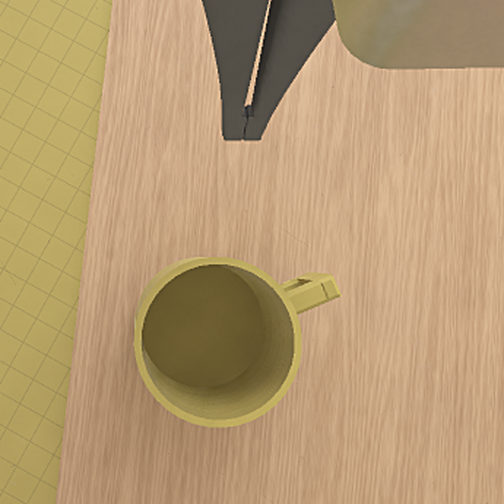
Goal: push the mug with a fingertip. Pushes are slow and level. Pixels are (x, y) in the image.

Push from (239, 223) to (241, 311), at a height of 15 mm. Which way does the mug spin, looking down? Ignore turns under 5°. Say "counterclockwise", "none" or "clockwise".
clockwise
